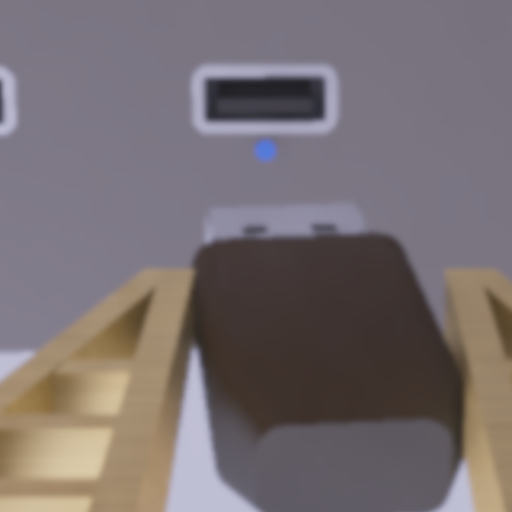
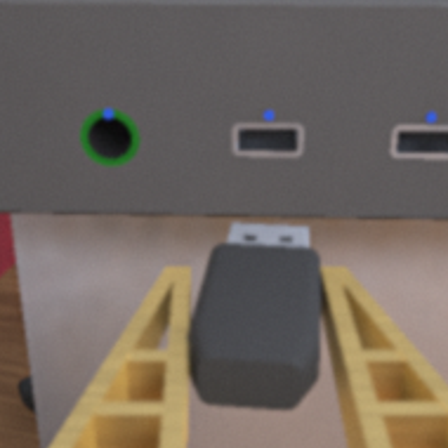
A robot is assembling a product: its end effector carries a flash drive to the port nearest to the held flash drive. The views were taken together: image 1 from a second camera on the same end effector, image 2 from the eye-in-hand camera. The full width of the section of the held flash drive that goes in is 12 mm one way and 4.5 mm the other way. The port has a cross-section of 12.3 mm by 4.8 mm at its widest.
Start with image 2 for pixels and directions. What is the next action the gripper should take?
Tilt the flash drive's rear end 4.5 degrees right and 3.3 degrees away from the camera, pivoting on its leading end. Move the flash drive 1.0 mm right. Then push it straight in.
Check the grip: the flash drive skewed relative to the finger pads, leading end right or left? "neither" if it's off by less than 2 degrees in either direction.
Right
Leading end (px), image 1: (282, 231)
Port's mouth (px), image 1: (265, 99)
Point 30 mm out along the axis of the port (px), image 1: (267, 179)
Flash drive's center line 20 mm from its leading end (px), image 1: (311, 329)
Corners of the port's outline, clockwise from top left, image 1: (203, 76), (326, 75), (326, 122), (203, 123)
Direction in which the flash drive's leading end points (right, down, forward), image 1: [-0.12, -0.33, 0.94]
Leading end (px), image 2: (269, 237)
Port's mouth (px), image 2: (267, 140)
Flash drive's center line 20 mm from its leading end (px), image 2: (261, 295)
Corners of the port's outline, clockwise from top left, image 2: (237, 128), (298, 129), (297, 151), (237, 151)
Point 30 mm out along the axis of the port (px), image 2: (272, 198)
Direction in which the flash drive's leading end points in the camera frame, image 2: [0.12, -0.45, 0.88]
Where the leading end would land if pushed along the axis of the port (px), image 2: (263, 139)
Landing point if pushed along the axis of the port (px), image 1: (274, 99)
